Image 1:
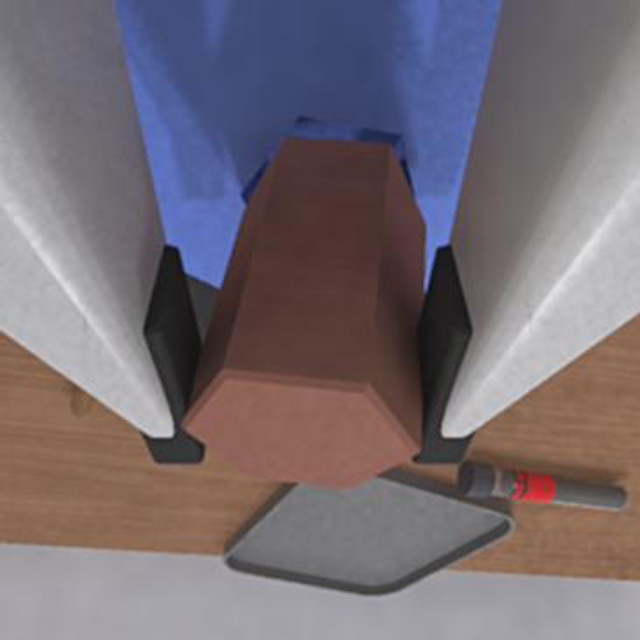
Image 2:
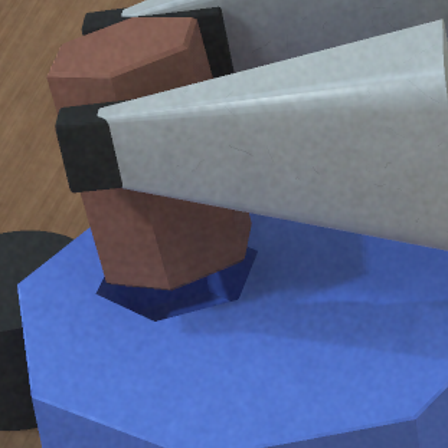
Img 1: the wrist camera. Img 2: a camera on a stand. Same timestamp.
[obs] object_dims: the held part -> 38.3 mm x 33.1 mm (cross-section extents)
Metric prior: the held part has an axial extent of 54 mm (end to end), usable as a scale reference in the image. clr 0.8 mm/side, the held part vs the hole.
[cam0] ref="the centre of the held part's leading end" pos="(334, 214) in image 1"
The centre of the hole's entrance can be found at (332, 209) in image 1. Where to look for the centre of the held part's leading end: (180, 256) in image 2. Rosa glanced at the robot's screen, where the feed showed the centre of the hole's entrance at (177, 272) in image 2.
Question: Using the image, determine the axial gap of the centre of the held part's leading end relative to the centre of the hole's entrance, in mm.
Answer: 4.5 mm
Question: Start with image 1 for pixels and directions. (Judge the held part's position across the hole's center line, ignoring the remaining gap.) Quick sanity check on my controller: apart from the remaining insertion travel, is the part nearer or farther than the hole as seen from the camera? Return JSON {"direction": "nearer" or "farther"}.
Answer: {"direction": "nearer"}
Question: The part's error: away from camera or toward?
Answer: Toward the camera.
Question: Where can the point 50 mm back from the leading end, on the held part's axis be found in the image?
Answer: (301, 418)
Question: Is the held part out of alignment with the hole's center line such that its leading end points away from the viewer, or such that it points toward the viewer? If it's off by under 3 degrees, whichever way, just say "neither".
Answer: Toward
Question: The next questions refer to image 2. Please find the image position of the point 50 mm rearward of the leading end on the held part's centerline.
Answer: (126, 62)
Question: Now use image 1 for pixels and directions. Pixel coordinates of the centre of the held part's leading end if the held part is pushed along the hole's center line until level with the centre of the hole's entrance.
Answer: (333, 202)
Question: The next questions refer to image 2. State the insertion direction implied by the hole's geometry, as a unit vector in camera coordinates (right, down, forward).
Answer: [0.17, 0.89, 0.43]
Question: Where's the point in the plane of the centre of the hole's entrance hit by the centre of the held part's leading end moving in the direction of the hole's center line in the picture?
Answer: (183, 272)
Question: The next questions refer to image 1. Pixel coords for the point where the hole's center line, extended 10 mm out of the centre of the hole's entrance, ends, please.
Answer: (334, 235)
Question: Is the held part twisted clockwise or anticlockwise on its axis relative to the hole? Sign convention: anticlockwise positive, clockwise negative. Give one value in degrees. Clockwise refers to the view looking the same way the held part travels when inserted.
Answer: 10
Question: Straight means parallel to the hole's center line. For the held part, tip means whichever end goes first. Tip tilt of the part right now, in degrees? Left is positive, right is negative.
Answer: -9°
